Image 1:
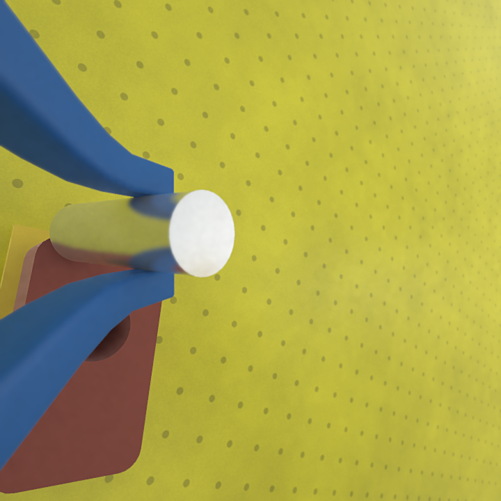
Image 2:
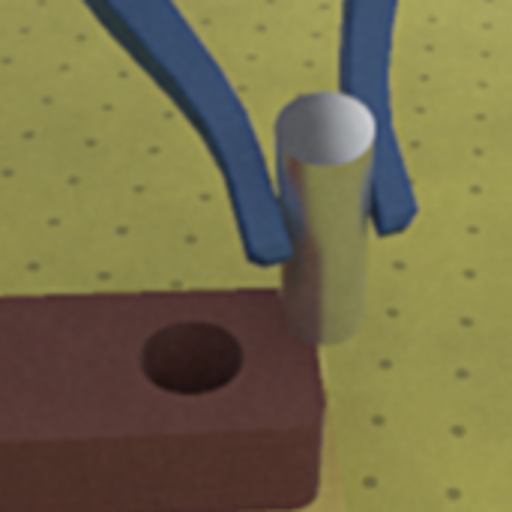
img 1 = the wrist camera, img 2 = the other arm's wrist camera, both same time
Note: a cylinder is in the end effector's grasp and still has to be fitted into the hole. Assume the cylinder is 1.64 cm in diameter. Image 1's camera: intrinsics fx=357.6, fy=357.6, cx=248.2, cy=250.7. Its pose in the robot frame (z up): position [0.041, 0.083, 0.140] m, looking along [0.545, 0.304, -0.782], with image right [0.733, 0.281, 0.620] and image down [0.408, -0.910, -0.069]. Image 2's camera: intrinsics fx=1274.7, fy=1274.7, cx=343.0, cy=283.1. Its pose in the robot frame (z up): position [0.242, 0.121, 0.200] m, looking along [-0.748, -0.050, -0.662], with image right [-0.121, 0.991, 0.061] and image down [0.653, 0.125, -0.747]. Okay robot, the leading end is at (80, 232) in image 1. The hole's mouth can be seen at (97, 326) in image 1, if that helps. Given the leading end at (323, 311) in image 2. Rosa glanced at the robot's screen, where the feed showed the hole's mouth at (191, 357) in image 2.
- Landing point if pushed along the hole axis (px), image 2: (322, 318)
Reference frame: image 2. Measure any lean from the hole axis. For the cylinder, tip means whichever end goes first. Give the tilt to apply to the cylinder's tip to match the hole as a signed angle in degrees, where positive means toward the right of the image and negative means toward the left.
-3°
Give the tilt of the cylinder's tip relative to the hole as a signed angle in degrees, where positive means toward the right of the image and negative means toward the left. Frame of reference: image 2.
+3°
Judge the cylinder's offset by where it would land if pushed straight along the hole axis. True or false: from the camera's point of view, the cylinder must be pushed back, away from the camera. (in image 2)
False
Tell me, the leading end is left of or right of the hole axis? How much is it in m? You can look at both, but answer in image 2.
0.0250 m right
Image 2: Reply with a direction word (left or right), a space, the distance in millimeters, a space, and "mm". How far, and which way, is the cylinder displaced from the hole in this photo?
right 25.0 mm
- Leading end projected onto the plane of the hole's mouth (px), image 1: (78, 233)
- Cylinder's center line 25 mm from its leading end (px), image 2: (323, 231)
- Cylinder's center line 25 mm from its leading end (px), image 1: (127, 233)
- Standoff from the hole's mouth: 0.0019 m
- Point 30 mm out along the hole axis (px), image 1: (135, 339)
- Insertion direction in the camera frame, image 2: [-0.06, 0.75, 0.66]
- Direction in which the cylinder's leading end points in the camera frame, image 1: [-0.76, -0.04, 0.65]
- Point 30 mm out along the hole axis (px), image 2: (188, 234)
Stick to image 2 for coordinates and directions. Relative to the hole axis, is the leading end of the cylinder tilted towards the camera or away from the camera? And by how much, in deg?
12° away
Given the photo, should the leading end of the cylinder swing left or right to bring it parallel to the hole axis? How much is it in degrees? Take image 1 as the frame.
11° right
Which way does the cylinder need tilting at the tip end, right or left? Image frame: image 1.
Right
